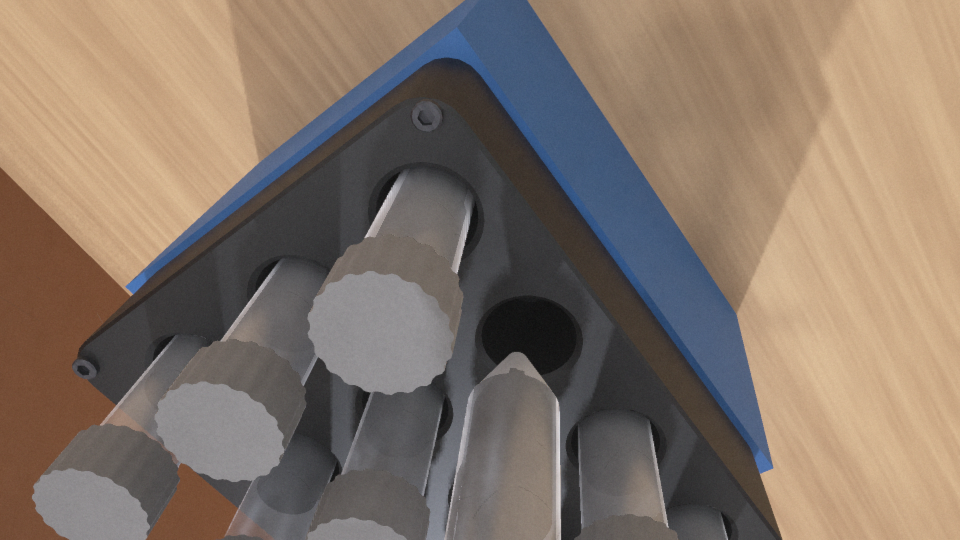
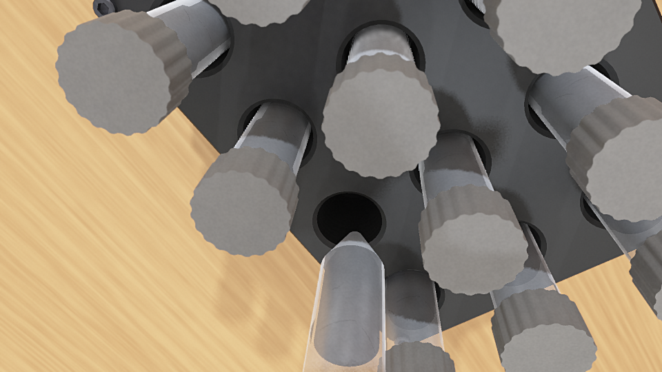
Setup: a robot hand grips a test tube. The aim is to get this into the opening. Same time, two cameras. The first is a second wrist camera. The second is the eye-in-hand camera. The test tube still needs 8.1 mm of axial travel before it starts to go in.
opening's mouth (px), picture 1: (528, 341)
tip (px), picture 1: (517, 360)
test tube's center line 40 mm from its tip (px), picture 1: (506, 488)
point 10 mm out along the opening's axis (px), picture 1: (527, 366)
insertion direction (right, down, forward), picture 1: [0.09, -0.49, 0.87]
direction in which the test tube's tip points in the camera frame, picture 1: [0.09, -0.49, 0.87]
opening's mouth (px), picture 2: (349, 223)
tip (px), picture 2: (354, 237)
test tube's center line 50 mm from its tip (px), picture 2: (345, 353)
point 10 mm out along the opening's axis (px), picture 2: (347, 239)
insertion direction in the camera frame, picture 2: [0.09, -0.49, 0.87]
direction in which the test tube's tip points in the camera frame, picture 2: [0.09, -0.49, 0.87]
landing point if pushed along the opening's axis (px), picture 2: (356, 224)
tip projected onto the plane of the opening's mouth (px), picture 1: (518, 340)
